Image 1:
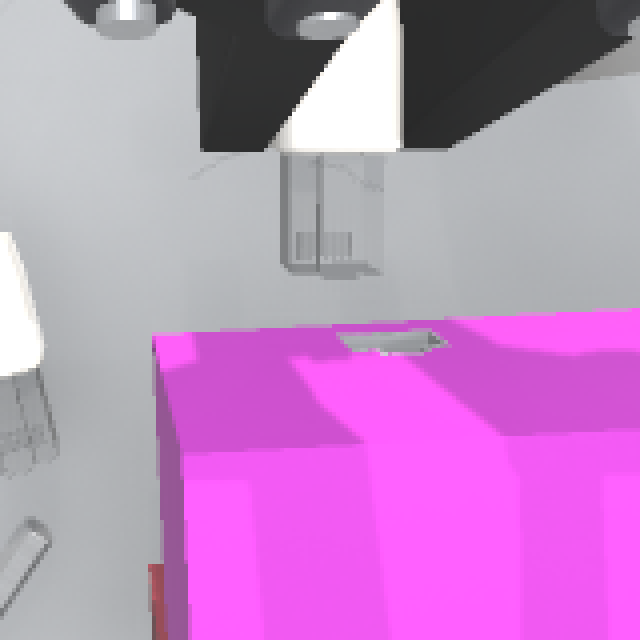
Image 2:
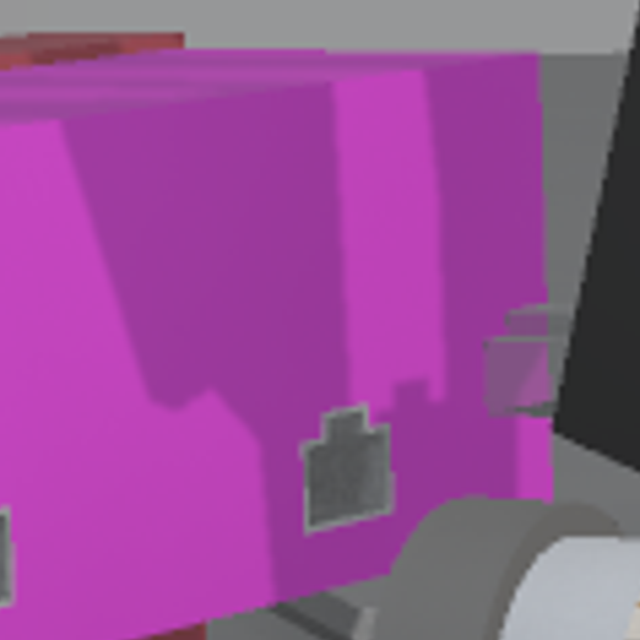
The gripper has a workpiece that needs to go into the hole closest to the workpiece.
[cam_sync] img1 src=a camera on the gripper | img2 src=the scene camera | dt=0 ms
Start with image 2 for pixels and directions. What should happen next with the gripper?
Swing the workpiece's rear end 3° farther from the camera, pivoting on its leading end. Shift the workpiece 10.7 mm down in the image and 8.6 mm closer to the camera. Then push it straight in.
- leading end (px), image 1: [330, 268]
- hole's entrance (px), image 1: [392, 340]
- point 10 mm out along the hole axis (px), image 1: [389, 267]
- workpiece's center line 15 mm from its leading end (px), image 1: [331, 149]
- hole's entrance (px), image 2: [347, 477]
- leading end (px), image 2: [523, 369]
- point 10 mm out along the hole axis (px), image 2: [439, 484]
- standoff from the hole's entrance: 12.2 mm
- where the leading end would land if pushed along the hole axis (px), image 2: [411, 362]
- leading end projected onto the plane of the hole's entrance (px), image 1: [334, 364]
